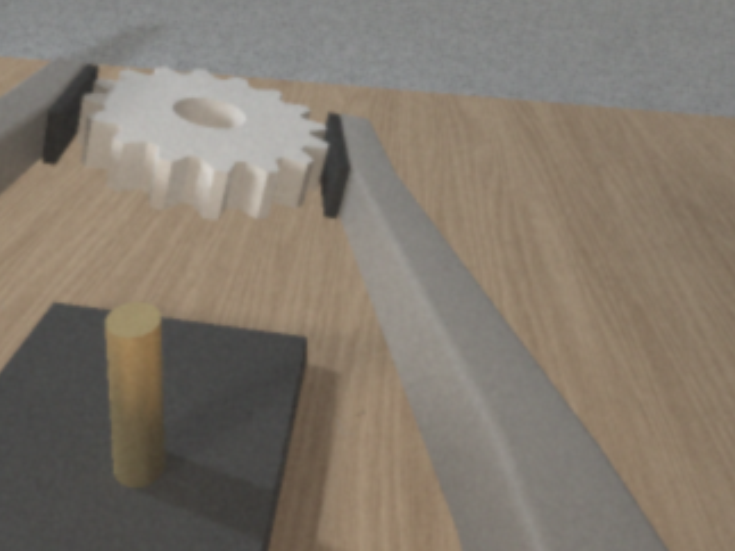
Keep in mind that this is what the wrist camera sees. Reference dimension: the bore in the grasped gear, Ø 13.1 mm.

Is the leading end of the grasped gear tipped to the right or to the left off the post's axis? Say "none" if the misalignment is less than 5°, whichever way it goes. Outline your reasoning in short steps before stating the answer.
Leading end at (201, 154)
10 mm back along its center line: (211, 103)
If it were straight, that would be at (200, 102)
The difference has a component of 10.4 px to the right
At about 5.65 px/mm, that's 10.4 / 5.65 = 1.8 mm
Its rear end leans asin(1.8 / 10) = 10° that way, so its leading end points to the left
=> Left
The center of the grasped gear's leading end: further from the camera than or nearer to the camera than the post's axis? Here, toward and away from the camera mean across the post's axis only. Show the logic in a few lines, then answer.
Leading end at (201, 154), post at (133, 319)
Gap along the axis ≈ 44.9 mm
Pushed straight on, it lands at (203, 359)
Its miss has a component of 46.9 px nearer to the camera
Scale that way ≈ 3.24 px/mm
Offset = 46.9 / 3.24 = 14.5 mm
=> Nearer
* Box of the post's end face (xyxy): [105, 302, 160, 337]
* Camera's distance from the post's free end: 16.7 cm
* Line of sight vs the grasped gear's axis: 64°
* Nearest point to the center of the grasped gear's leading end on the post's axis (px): (124, 126)
